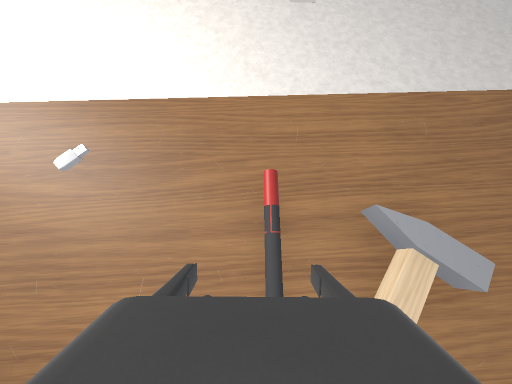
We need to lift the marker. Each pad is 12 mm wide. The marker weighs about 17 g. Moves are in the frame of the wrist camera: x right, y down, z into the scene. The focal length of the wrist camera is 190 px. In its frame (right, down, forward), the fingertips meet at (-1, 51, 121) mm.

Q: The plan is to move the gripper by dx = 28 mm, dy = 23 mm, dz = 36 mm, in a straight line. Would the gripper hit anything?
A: No

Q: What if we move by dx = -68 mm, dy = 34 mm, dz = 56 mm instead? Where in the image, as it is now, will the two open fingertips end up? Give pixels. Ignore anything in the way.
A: (142, 283) and (220, 284)

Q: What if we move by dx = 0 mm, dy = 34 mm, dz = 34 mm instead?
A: (210, 295) and (298, 296)

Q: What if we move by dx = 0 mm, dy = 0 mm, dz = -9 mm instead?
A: (192, 278) and (315, 279)

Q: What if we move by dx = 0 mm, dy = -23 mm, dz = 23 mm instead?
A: (206, 228) and (302, 230)

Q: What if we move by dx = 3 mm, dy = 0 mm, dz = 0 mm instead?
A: (201, 271) and (315, 272)

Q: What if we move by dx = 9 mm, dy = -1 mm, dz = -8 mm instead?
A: (208, 275) and (329, 276)

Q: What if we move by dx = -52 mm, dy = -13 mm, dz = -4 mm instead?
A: (110, 254) and (228, 255)

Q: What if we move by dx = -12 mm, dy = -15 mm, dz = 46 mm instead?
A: (199, 231) and (281, 233)
